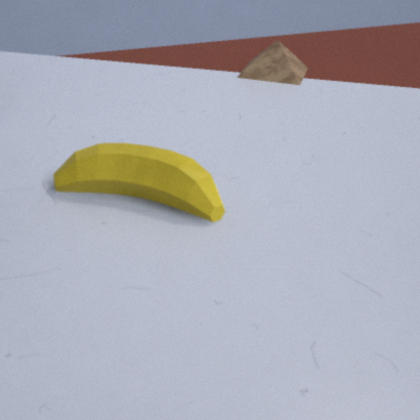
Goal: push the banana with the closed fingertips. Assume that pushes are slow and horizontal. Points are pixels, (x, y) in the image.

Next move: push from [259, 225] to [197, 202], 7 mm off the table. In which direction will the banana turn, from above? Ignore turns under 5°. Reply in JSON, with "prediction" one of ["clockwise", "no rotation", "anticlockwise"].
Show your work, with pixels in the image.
In the image, it goes mostly left.
The center of mass is at [140, 175]. Projected to the push's height, it's at [140, 182].
The push's line passes through the center of mass.
Pushing left, through the center of mass, slides it with almost no turn.
Answer: {"prediction": "no rotation"}
